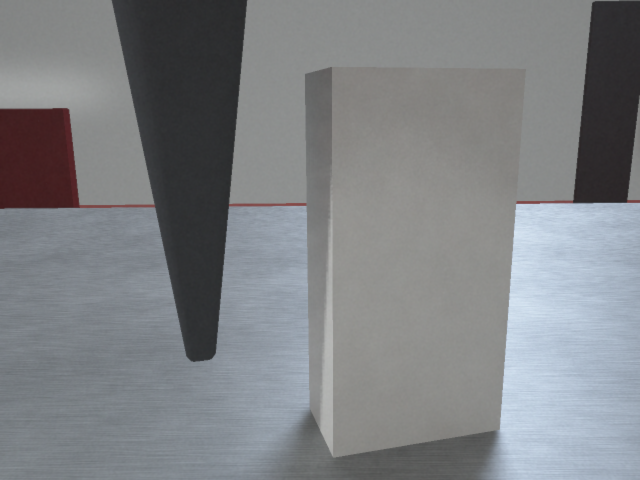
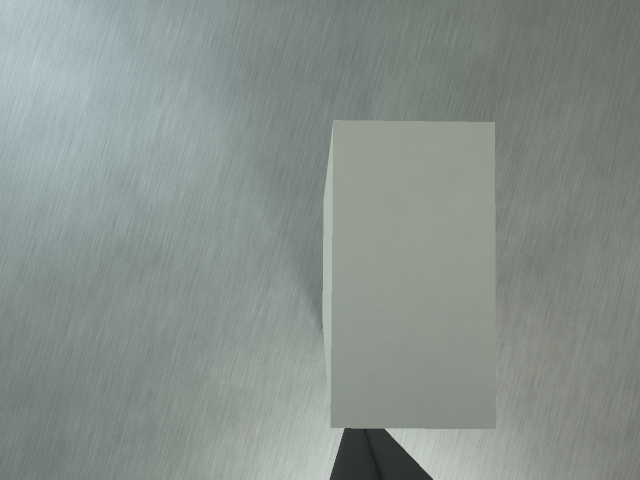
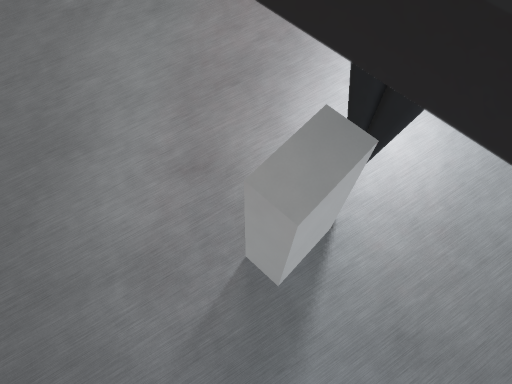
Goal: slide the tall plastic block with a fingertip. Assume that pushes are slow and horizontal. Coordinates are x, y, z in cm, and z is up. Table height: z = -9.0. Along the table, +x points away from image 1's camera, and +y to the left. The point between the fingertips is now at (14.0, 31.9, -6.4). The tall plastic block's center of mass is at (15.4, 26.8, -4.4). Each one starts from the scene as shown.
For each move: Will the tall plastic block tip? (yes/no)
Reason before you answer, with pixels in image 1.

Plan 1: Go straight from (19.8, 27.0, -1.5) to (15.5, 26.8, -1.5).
Center of mass: (405, 257)
Path: (380, 136) to (410, 144)
The push is 7.5 cm up, and the edge of the base is 1.3 cm past the center of mass.
Tipping takes table friction over about 0.2, and most tables have more.
Answer: yes

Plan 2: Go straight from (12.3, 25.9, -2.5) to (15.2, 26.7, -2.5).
Center of mass: (405, 257)
Path: (477, 204) to (414, 185)
The push is 6.5 cm up, and the edge of the base is 1.2 cm past the center of mass.
Tipping takes table friction over about 0.2, and most tables have more.
Answer: yes
